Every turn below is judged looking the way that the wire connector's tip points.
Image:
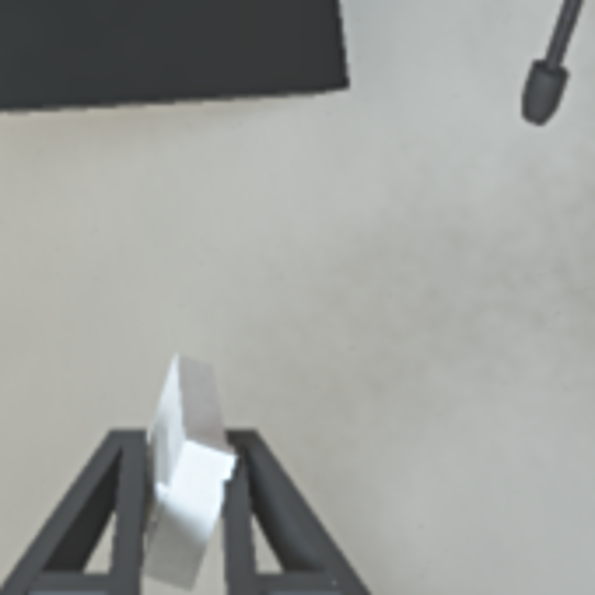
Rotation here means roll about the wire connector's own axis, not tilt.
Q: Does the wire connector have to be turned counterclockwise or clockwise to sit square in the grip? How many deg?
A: counterclockwise, 19.1 degrees
